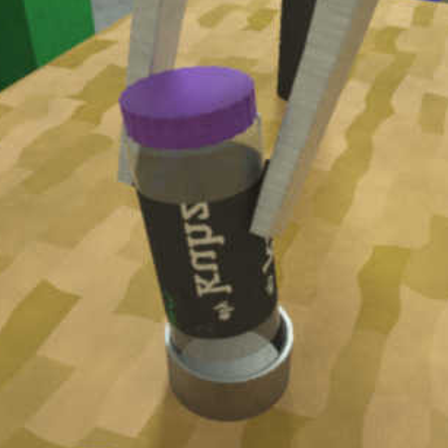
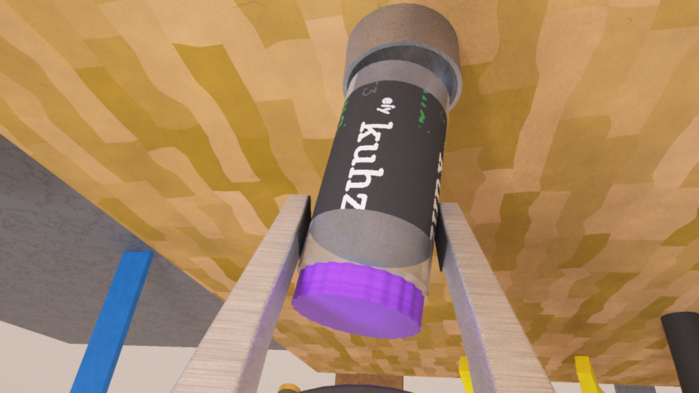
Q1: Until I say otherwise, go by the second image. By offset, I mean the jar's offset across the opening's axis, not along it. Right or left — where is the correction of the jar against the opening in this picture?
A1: Right
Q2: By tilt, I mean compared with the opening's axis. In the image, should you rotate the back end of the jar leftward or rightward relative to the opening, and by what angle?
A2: Rightward, 8°
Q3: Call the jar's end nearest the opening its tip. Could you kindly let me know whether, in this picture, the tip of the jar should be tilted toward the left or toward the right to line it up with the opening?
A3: The tip should be tilted toward the left.
